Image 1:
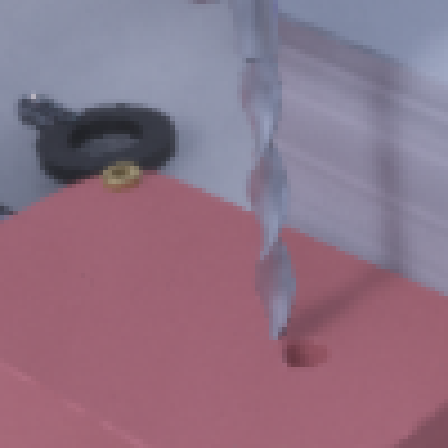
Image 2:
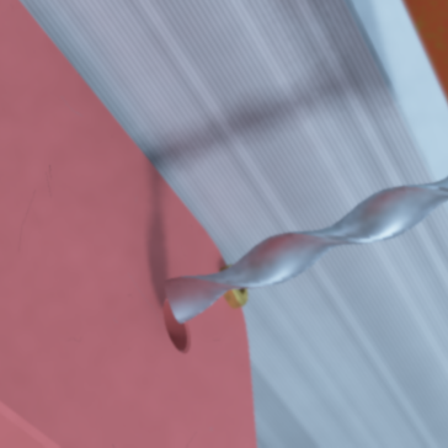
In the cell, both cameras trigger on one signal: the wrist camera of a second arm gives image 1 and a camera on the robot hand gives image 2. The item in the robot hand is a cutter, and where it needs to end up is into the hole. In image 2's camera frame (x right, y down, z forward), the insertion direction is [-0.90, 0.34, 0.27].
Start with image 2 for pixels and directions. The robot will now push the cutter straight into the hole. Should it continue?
Not yet. Tilt the cutter's tail end 3.2° down in the image, pivoting on its leading end. Move the cutter 2 mm down in the image and 3 mm away from the camera. Then slide it straight in.
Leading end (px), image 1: (277, 329)
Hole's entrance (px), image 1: (305, 352)
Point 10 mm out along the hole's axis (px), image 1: (297, 279)
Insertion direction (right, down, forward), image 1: [0.04, 0.81, 0.58]
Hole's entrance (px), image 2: (177, 325)
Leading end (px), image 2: (172, 302)
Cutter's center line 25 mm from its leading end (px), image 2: (404, 207)
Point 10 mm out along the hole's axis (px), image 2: (264, 295)
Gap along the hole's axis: 2 mm
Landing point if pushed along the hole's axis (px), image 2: (158, 307)
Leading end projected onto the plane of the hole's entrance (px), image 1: (279, 341)
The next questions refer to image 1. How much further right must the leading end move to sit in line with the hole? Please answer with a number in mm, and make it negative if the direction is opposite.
3
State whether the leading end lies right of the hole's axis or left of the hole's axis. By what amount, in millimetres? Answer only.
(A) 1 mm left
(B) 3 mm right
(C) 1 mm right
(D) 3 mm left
D
